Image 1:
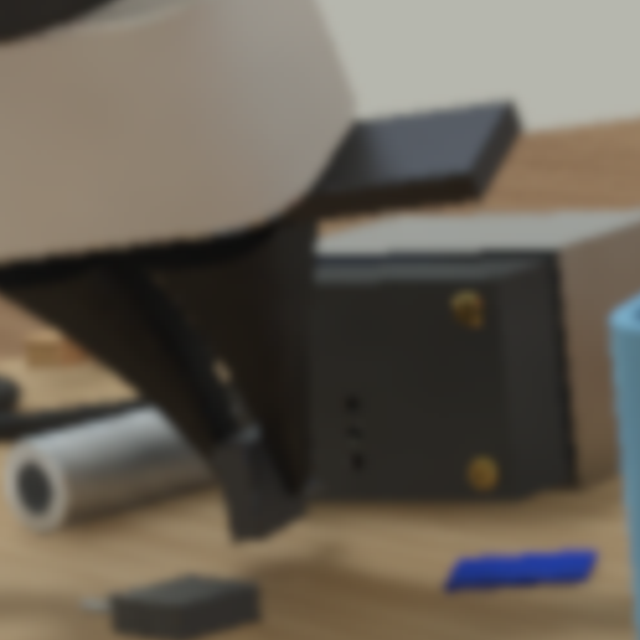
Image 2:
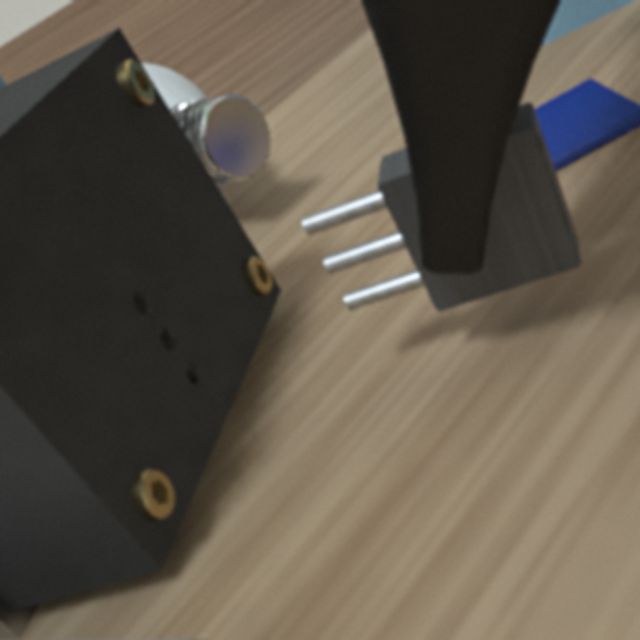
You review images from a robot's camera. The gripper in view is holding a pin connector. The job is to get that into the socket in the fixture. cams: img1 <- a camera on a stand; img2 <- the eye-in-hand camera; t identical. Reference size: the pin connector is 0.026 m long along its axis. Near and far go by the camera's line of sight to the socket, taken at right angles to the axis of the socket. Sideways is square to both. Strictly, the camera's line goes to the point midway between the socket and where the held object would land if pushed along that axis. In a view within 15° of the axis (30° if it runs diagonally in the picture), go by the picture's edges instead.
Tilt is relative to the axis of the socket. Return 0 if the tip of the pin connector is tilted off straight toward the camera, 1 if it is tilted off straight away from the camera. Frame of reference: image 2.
0
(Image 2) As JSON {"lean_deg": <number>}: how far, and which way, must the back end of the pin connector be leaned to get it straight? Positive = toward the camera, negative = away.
{"lean_deg": 3.9}
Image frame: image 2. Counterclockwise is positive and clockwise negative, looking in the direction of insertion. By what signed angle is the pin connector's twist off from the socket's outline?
+4.1°
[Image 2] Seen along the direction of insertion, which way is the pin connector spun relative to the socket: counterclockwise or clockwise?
It's spun counterclockwise.
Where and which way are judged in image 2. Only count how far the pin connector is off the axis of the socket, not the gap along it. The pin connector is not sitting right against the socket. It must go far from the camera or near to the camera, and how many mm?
Near to the camera, by 2.9 mm.
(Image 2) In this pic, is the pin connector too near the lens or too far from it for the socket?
Too far
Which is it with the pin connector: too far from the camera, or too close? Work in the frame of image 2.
Too far from the camera, 2.9 mm.
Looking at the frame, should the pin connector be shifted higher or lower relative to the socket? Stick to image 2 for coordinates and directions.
Lower
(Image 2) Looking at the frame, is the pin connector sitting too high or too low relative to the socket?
Too high
